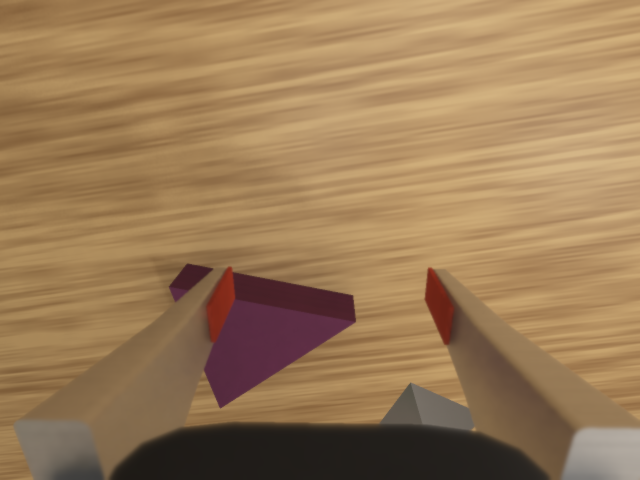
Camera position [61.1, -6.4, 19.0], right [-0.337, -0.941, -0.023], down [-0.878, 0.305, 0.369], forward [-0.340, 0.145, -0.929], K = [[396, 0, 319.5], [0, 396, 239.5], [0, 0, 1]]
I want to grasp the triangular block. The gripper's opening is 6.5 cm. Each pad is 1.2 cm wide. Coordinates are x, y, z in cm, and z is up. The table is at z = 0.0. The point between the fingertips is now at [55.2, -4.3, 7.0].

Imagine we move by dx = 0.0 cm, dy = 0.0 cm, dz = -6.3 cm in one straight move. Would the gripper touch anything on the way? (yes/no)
no

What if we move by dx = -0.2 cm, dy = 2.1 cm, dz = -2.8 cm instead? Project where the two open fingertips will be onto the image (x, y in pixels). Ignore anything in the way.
[204, 270] and [361, 270]

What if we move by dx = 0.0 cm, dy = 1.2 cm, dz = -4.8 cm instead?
[233, 240] and [375, 241]
